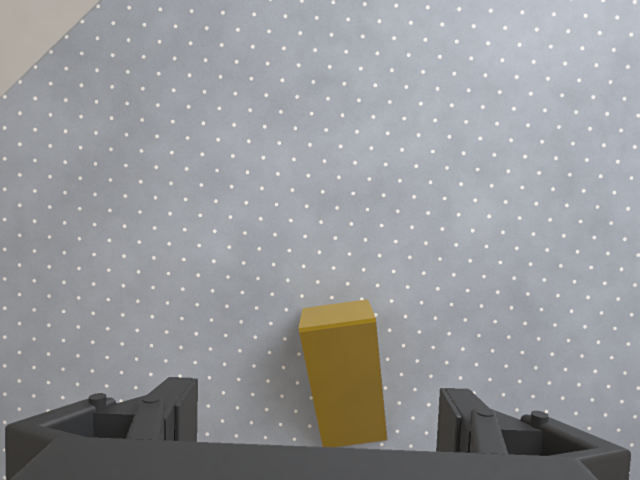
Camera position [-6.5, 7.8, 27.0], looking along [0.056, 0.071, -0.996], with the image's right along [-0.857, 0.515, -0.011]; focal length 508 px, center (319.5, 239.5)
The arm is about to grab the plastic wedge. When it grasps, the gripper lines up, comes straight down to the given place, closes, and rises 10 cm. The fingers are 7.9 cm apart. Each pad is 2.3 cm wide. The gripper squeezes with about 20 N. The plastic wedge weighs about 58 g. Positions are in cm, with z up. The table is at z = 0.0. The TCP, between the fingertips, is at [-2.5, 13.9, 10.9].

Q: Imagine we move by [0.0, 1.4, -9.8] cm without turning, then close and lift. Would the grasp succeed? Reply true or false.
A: true
